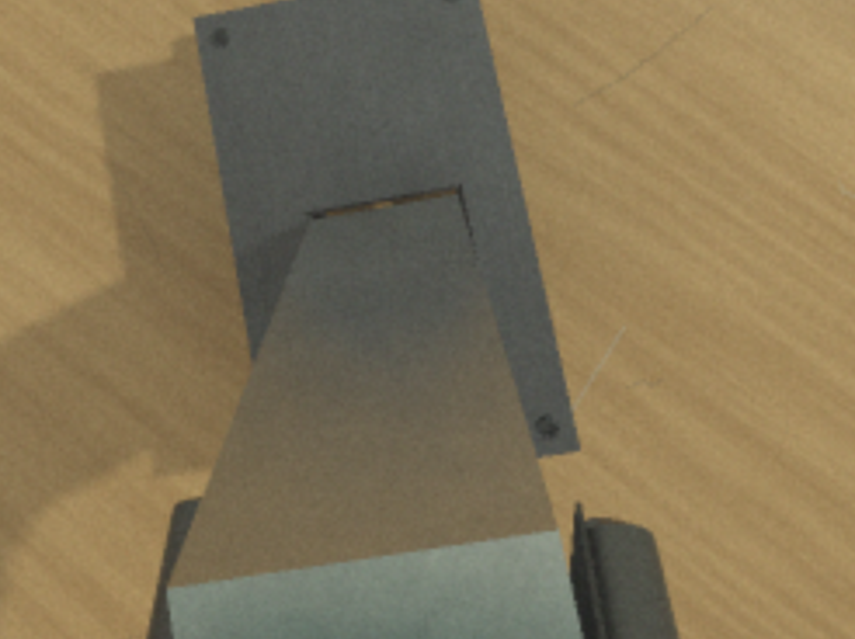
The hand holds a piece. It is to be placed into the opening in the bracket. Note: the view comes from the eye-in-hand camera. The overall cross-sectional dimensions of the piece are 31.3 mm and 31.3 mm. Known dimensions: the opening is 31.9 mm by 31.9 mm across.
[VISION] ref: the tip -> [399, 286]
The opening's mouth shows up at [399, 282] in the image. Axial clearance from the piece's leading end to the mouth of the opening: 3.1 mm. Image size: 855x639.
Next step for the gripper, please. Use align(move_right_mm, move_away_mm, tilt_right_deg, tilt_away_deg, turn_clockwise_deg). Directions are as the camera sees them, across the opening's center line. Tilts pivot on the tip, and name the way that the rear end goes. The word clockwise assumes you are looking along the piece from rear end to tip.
align(0.0, 0.1, 0, 0, 0)
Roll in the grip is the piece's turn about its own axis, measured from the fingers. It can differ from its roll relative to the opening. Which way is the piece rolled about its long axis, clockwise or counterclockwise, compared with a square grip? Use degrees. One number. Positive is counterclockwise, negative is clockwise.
11
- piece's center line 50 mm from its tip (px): [399, 382]
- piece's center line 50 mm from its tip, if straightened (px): [399, 382]
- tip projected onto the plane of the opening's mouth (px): [398, 281]
